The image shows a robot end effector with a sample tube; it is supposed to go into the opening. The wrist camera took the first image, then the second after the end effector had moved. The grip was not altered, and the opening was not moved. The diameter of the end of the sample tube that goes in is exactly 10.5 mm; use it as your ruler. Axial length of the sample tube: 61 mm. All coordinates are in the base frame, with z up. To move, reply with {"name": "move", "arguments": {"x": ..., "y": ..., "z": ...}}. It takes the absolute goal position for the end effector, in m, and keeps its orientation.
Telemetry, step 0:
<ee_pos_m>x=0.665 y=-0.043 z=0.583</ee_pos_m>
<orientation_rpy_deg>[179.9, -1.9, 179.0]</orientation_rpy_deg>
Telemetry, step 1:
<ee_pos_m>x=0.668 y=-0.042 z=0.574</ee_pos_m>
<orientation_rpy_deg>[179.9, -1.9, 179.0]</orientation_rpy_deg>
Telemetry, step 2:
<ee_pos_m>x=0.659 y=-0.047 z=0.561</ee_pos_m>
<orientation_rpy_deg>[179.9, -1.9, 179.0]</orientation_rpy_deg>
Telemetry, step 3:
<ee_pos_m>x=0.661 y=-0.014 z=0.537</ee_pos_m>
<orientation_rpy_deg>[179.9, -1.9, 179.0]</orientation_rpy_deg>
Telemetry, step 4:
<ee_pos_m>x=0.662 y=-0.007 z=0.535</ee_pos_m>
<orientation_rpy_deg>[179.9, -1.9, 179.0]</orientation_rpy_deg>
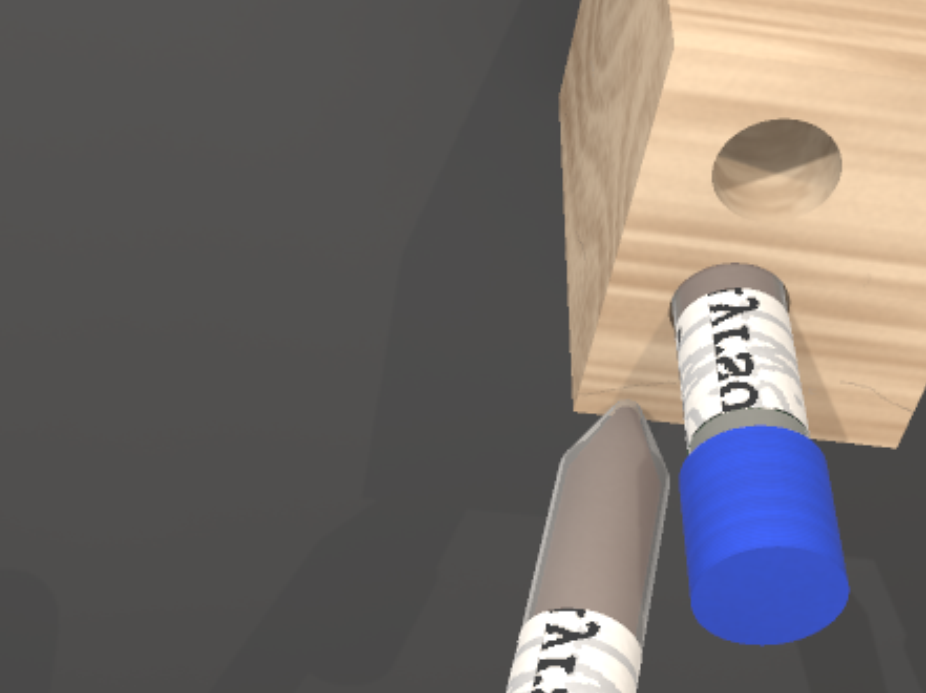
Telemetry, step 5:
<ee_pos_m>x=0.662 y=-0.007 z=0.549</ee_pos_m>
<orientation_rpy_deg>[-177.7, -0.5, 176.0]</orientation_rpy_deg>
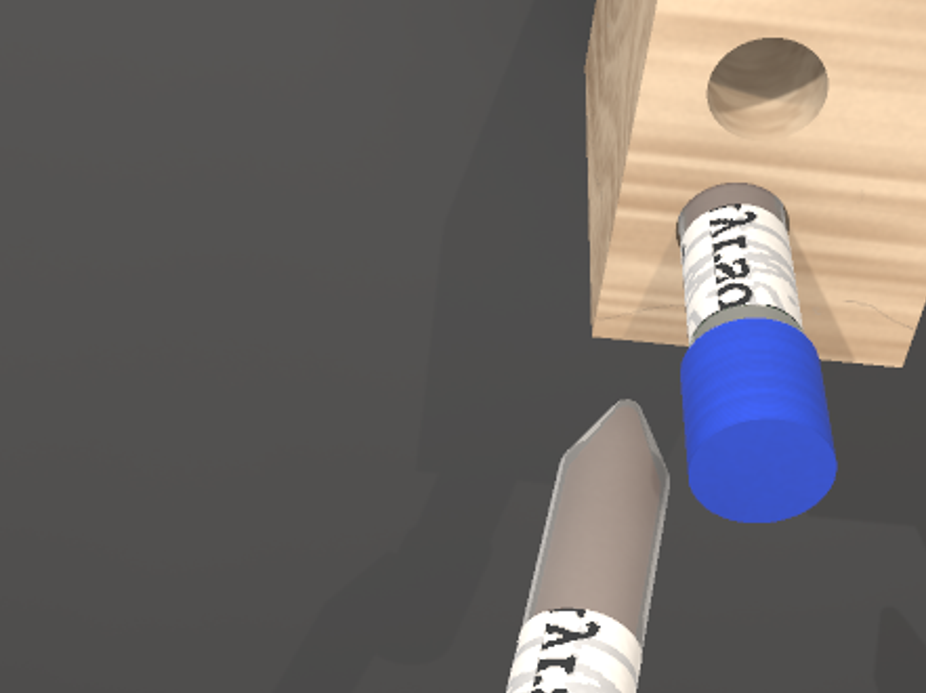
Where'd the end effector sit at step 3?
x=0.661 y=-0.014 z=0.537

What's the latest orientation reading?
[-177.7, -0.5, 176.0]

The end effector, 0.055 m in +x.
{"name": "move", "arguments": {"x": 0.717, "y": -0.007, "z": 0.549}}

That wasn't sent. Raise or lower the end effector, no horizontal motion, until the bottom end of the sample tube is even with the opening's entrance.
{"name": "move", "arguments": {"x": 0.662, "y": -0.007, "z": 0.534}}
